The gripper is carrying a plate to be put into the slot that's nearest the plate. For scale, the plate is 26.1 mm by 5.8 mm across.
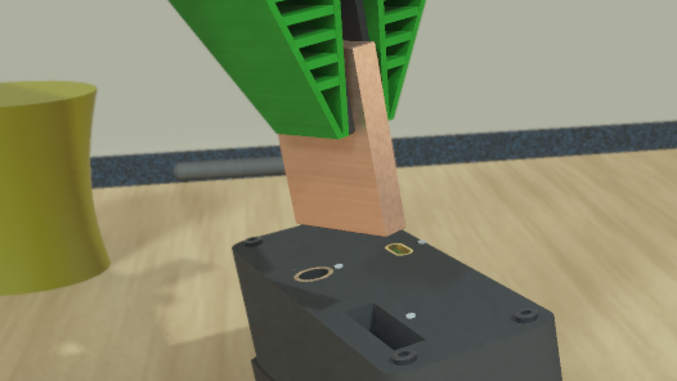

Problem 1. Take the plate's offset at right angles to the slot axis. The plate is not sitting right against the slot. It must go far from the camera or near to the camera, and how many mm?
Near to the camera, by 4 mm.

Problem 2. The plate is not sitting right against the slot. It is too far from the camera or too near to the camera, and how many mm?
Too far from the camera, by 4 mm.

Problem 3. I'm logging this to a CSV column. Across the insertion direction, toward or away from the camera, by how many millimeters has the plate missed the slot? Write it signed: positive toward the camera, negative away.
-4

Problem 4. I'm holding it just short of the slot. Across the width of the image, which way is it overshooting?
To the left.

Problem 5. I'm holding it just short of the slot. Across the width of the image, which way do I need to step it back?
To the right.

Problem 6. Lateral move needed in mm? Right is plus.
3 mm
